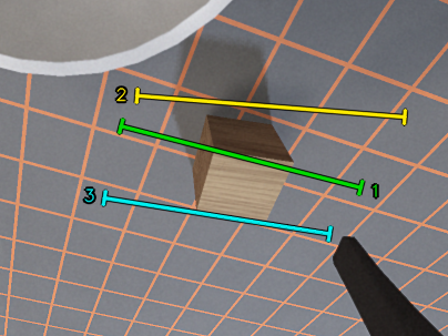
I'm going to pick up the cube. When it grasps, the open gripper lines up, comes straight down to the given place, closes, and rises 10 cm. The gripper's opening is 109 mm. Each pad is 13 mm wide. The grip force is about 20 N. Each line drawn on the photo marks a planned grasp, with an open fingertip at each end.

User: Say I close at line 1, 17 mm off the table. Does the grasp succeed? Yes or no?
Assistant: Yes
